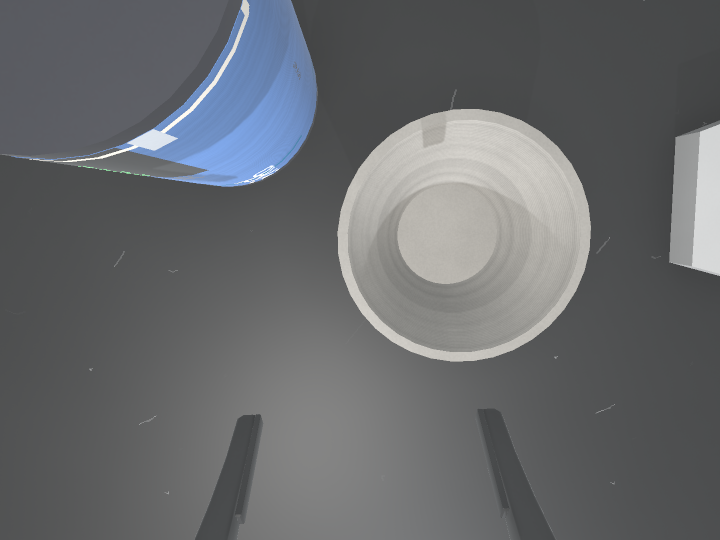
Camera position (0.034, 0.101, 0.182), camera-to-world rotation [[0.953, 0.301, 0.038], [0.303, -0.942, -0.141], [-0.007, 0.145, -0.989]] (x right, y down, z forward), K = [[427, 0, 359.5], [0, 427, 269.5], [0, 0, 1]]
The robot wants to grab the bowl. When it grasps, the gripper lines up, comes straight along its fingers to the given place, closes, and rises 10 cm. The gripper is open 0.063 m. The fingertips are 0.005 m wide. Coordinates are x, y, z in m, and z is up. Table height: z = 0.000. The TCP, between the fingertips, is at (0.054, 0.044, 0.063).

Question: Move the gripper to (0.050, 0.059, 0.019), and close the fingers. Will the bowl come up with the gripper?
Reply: No.
